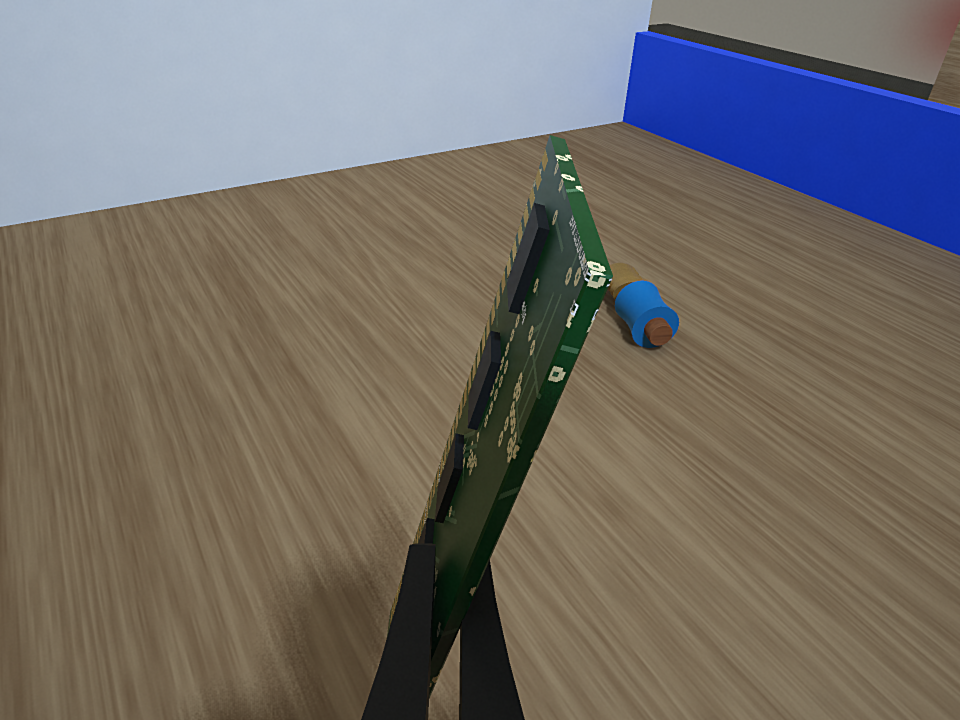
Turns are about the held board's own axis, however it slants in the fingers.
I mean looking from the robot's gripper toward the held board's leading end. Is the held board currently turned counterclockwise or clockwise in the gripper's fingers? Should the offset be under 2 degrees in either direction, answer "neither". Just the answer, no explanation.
Clockwise

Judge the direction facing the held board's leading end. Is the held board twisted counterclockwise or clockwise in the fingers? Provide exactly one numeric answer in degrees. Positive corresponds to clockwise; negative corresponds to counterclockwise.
-13
